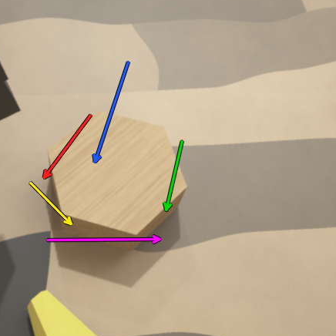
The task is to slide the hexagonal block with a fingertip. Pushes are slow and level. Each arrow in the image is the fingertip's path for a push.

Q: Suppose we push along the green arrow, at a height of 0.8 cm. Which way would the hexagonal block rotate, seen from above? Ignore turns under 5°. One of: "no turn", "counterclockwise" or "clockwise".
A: clockwise

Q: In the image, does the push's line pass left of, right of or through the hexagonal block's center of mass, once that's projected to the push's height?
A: Right of it

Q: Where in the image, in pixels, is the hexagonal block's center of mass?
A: (114, 178)
